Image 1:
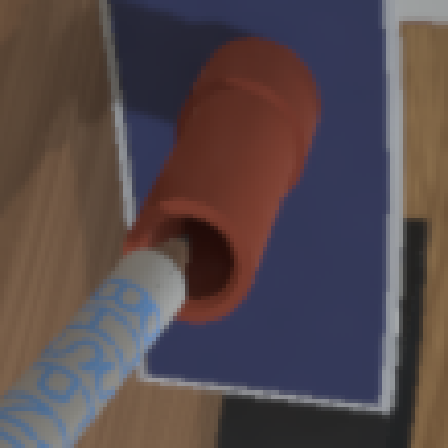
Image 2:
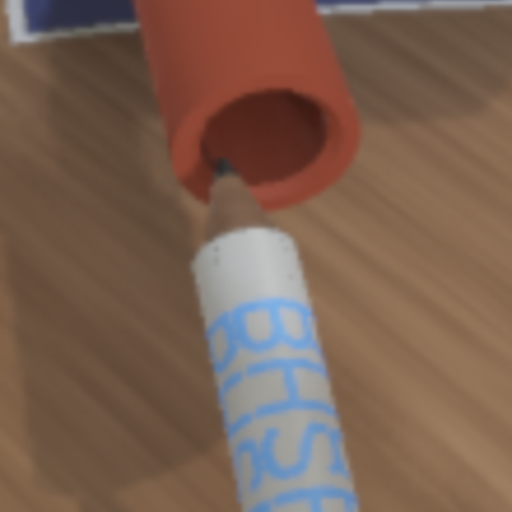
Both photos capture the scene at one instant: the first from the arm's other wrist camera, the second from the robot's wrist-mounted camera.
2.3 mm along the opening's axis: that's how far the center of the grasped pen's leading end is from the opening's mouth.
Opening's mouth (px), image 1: (187, 262)
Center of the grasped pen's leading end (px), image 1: (186, 238)
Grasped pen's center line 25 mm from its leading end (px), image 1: (117, 325)
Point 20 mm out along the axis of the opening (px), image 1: (153, 333)
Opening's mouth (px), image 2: (267, 146)
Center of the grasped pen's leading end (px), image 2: (222, 160)
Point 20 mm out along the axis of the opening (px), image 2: (305, 276)
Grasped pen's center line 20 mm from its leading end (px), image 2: (256, 311)
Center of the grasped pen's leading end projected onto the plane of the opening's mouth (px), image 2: (218, 146)
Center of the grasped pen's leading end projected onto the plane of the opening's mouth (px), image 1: (189, 231)

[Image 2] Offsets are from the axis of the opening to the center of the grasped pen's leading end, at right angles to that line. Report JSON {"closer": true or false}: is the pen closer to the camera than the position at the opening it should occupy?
{"closer": true}

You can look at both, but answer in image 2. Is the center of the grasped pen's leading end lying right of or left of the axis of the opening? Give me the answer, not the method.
Left

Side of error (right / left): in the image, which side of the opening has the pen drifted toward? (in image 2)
Left

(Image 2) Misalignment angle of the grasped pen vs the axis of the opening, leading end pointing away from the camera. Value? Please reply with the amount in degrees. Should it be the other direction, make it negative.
-8

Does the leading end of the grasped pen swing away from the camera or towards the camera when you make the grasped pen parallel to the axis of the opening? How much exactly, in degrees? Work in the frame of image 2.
8 degrees away
